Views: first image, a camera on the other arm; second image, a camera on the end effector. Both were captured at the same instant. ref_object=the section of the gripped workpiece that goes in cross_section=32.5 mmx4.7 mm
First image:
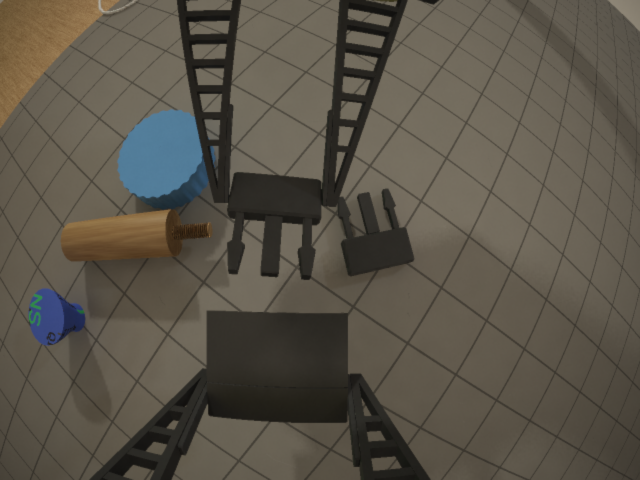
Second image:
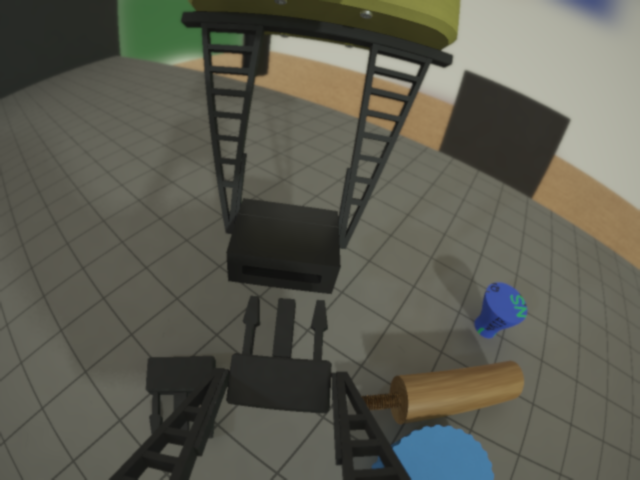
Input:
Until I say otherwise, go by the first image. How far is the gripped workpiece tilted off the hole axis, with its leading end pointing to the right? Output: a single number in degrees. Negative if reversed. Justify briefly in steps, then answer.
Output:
Leading end at (269, 274)
30 mm back along its center line: (275, 203)
If it were straight, that would be at (272, 194)
The difference has a component of 3.0 px to the right
At about 2.6 px/mm, that's 3.0 / 2.6 = 1.2 mm
Its tail end leans asin(1.2 / 30) = 2° that way, so its leading end points to the left
Final answer: -2
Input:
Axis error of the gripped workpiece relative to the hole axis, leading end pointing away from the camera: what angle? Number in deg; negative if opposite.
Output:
-15
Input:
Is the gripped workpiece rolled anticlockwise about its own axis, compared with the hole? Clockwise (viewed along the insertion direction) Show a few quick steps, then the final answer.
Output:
Across its leading end, its midline runs from (228, 271) to (310, 277)
Matched to the hole, that would run from (229, 274) to (311, 275)
So it's rolled about 10° anticlockwise
Final answer: yes
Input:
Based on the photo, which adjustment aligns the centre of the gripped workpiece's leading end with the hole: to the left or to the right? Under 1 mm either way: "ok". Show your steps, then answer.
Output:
Leading end at (269, 274), hole at (278, 312)
Gap along the axis ≈ 13.2 mm
Pushed straight in, it lands at (268, 312)
Its miss has a component of 10.0 px to the left
Scale that way ≈ 2.87 px/mm
Offset = 10.0 / 2.87 = 3.5 mm
Final answer: right
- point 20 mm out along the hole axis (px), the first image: (279, 256)
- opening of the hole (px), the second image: (281, 274)
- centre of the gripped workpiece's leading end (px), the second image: (287, 300)
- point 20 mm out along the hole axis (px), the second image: (277, 314)
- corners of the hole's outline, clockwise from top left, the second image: (241, 264), (322, 275), (320, 283), (241, 274)
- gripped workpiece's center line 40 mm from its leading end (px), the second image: (277, 403)
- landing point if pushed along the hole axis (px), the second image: (289, 274)
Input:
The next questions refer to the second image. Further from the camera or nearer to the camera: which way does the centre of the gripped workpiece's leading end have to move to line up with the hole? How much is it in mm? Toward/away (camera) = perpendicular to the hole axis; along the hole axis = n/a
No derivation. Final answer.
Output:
further, 0.8 mm
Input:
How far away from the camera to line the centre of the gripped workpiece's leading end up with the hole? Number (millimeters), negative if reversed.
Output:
0.8
